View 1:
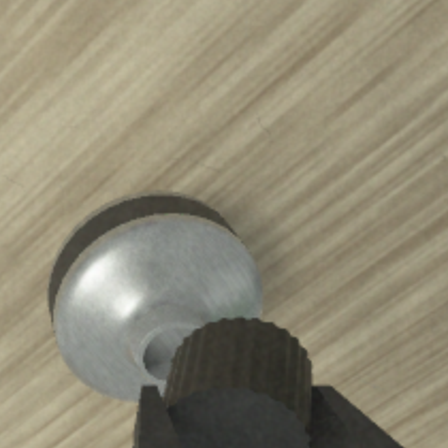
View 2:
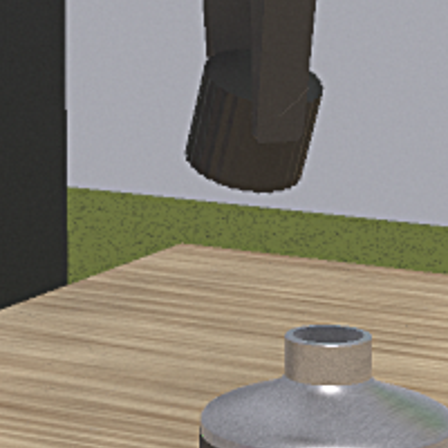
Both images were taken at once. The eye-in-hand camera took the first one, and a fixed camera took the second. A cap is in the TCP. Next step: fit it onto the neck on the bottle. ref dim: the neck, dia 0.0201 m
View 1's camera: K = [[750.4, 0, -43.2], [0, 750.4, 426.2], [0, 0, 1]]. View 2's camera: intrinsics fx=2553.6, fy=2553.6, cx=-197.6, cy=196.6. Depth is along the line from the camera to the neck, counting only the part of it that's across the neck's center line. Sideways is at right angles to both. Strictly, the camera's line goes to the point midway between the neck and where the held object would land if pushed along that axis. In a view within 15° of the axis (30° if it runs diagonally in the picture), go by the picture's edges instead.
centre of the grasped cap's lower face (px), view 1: (239, 373)
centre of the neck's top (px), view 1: (174, 355)
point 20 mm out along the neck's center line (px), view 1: (193, 397)
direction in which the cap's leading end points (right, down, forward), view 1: [0.34, -0.64, 0.69]
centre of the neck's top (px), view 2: (328, 334)
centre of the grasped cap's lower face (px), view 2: (243, 163)
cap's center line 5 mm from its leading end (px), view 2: (247, 144)
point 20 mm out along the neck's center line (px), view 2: (329, 251)
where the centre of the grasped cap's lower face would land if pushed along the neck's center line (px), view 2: (242, 339)
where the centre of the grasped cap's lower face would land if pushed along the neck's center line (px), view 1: (188, 283)
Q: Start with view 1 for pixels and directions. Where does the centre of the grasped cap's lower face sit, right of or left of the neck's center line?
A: right
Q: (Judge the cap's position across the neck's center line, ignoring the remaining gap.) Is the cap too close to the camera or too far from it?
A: Too close
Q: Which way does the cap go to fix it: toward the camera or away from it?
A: Away from the camera, 17.6 mm.
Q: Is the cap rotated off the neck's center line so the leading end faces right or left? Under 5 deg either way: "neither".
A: right
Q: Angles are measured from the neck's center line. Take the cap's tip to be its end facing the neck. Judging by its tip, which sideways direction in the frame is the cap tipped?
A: Right
